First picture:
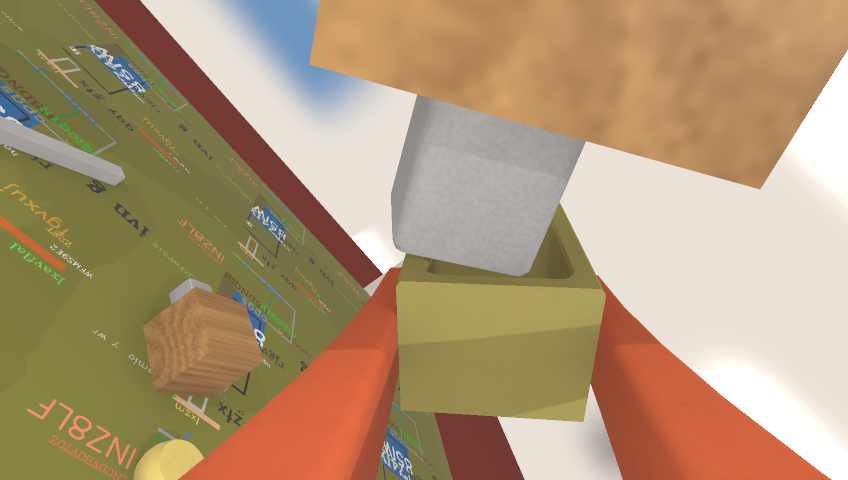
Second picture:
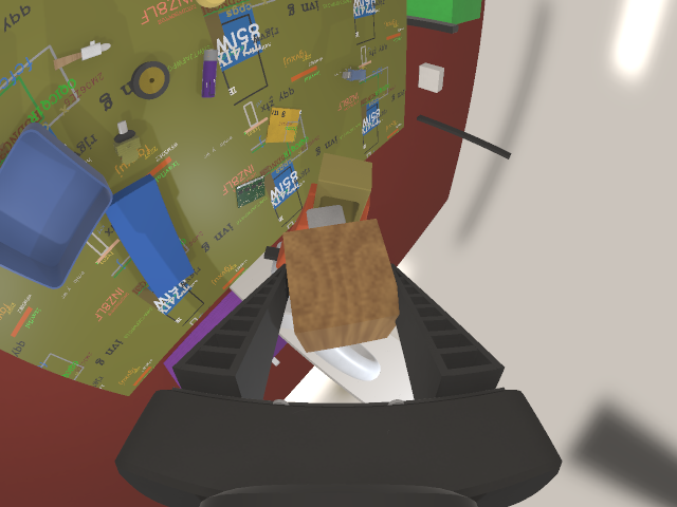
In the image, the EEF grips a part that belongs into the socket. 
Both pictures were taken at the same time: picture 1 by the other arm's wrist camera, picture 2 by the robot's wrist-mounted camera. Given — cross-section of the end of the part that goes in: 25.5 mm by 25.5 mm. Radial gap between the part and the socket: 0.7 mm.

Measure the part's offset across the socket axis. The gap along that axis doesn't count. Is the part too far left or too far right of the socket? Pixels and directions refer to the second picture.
left
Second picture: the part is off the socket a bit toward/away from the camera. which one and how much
away, 4 mm
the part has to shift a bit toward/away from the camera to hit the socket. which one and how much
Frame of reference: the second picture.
toward, 4 mm
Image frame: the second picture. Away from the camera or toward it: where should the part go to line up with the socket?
Toward it
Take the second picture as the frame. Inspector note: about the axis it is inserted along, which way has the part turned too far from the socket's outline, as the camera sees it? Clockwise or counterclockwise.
counterclockwise
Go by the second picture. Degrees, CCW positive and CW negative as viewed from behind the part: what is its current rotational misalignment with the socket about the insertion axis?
10°
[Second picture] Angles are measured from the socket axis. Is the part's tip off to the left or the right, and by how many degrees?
The left, 16°
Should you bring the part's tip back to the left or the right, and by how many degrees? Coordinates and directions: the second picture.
The right, 16°
